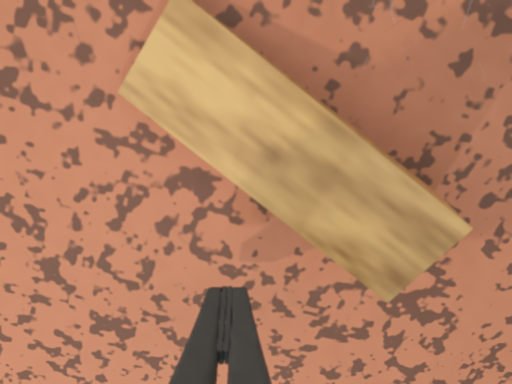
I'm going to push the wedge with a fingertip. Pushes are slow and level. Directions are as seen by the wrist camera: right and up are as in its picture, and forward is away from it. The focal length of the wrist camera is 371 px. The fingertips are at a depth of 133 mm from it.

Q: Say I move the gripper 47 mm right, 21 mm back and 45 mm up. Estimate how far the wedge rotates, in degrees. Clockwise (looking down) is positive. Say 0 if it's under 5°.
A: -33

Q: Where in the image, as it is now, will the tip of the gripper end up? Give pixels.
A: (381, 161)
